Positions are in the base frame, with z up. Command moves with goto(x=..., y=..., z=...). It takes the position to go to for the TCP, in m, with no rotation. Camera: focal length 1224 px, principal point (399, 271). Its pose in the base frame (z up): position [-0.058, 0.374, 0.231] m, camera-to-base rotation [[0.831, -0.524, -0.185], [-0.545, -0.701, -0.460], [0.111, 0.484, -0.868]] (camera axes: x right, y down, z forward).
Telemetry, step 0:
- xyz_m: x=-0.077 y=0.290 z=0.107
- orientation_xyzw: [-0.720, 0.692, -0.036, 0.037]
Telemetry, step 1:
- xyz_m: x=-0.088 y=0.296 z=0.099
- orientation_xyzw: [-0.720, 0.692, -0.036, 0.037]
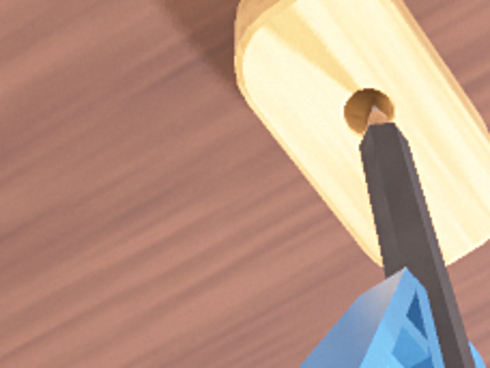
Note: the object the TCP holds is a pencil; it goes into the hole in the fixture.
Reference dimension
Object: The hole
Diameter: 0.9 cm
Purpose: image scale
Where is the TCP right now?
x=-0.088 y=0.296 z=0.099
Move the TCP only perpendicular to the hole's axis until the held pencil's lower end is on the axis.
goto(x=-0.089, y=0.296, z=0.099)
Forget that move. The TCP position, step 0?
x=-0.077 y=0.290 z=0.107
